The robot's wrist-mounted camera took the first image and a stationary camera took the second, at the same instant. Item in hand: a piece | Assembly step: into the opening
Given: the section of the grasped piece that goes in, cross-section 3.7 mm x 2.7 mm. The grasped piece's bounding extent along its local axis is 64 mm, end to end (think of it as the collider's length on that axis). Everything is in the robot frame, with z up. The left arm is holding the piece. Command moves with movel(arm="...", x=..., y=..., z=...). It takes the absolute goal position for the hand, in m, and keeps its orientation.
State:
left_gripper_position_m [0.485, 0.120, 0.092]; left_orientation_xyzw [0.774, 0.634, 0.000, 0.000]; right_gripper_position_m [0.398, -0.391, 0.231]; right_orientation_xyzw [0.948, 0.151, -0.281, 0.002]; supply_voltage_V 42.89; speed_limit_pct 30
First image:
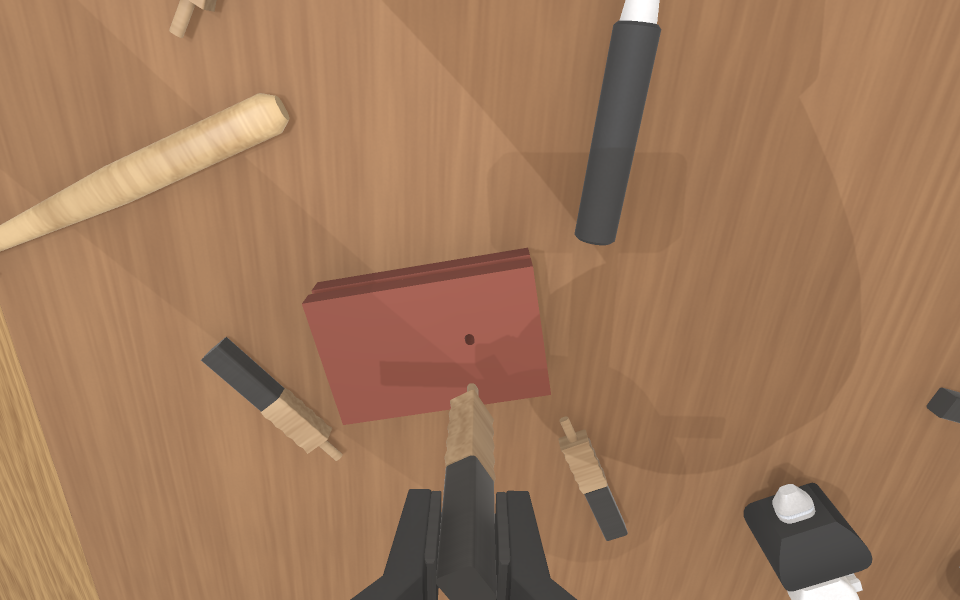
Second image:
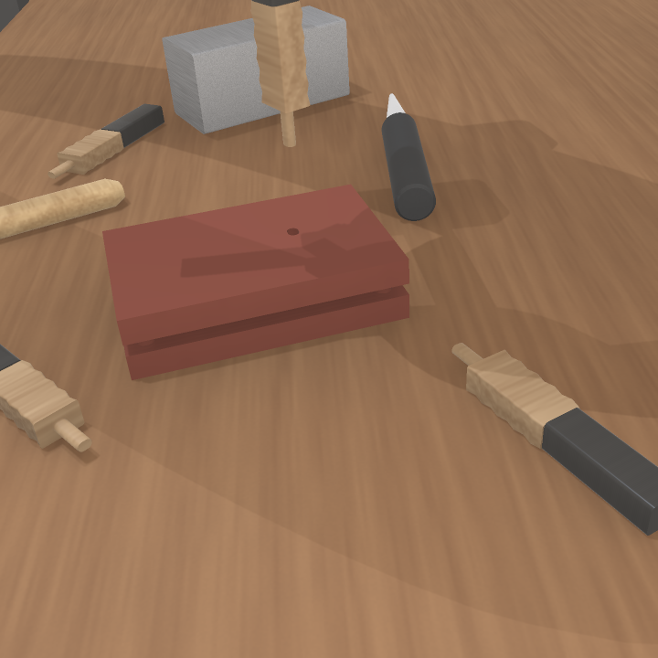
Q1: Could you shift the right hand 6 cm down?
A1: movel(arm="right", x=0.398, y=-0.391, z=0.171)
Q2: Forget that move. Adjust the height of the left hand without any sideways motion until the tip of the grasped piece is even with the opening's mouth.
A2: movel(arm="left", x=0.485, y=0.120, z=0.066)
